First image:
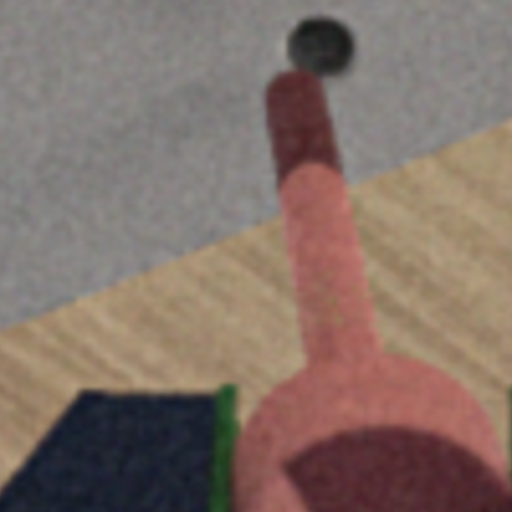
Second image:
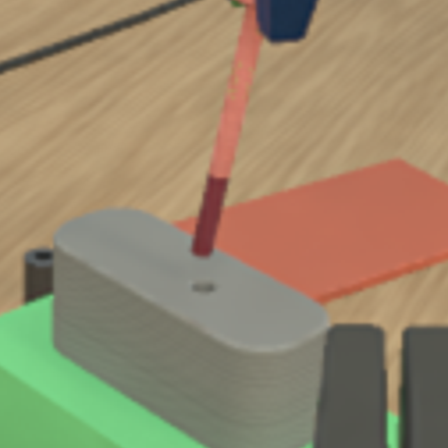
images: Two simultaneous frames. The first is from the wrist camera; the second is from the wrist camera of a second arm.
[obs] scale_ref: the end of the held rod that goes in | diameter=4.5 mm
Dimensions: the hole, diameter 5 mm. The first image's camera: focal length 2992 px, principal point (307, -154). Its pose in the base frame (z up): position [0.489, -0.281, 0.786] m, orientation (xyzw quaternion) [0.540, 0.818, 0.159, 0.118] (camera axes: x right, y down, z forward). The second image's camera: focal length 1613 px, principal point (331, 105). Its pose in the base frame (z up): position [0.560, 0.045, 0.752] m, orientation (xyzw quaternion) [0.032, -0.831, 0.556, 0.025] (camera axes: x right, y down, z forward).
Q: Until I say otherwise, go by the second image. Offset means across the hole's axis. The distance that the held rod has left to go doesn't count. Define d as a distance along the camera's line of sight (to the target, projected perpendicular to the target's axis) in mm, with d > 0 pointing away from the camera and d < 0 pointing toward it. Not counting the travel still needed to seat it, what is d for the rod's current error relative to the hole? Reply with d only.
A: 1.5
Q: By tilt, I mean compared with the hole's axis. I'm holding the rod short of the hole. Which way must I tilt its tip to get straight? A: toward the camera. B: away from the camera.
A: A
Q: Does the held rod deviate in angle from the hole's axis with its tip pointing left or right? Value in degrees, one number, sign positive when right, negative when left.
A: -9
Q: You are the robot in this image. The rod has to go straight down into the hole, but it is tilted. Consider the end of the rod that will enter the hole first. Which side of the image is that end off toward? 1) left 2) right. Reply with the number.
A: 1
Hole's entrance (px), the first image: (319, 50)
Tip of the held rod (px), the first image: (295, 98)
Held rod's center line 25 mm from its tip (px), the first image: (321, 236)
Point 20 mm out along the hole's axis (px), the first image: (314, 186)
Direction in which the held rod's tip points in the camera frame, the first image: [-0.07, -0.26, 0.96]
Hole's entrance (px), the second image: (203, 285)
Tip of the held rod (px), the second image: (201, 251)
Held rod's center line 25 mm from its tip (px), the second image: (226, 144)
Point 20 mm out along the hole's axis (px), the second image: (208, 197)
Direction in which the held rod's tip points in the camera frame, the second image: [-0.23, 0.89, 0.41]
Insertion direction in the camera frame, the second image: [-0.08, 0.92, 0.38]
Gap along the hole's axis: 7.0 mm
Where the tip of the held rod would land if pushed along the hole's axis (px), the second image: (199, 282)
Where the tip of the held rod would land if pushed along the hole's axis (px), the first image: (297, 54)
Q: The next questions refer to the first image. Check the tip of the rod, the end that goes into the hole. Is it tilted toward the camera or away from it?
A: Away from it
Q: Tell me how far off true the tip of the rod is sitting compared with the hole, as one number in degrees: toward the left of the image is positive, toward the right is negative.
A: 5°
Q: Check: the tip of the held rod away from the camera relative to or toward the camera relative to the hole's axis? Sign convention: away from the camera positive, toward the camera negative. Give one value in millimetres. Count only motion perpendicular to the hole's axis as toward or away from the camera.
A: 0.3
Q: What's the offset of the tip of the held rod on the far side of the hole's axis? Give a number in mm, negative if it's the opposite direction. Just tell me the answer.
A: 0.3
